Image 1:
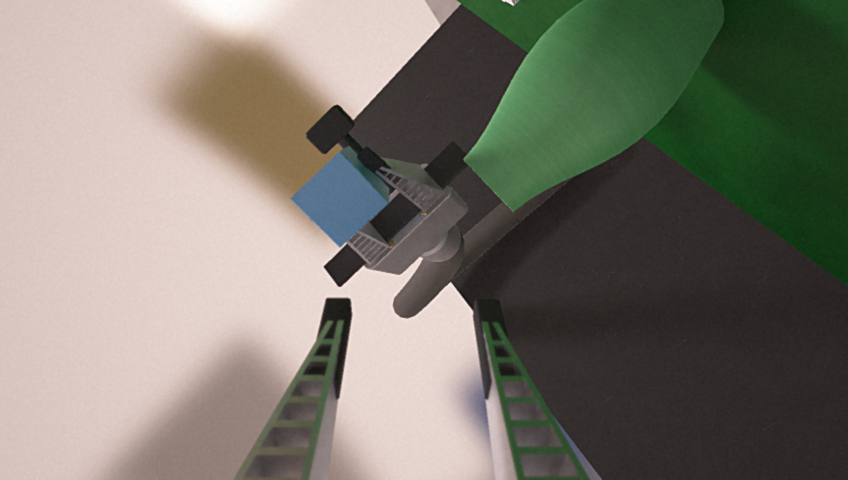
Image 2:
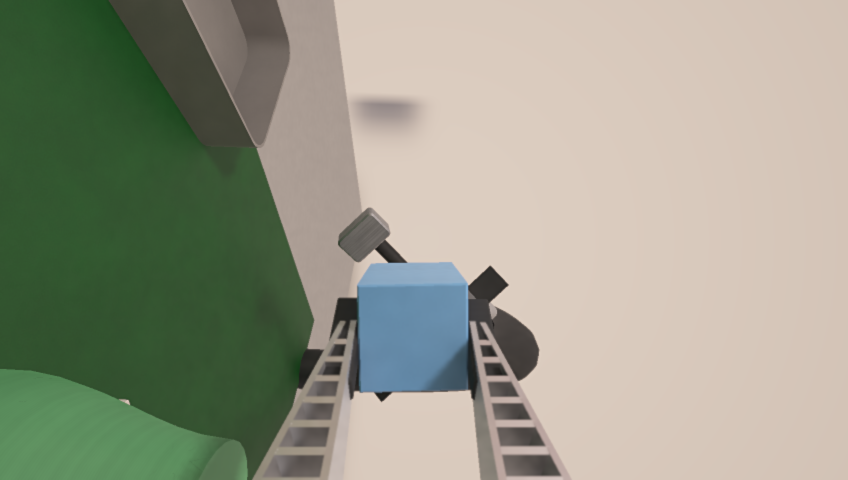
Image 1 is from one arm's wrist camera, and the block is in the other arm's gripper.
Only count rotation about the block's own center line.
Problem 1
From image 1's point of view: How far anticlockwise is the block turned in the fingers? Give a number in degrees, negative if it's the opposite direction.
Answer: -2
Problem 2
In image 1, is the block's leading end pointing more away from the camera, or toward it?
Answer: toward
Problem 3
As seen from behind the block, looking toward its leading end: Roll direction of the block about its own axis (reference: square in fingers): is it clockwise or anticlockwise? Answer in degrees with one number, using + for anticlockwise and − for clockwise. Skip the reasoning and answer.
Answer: 2
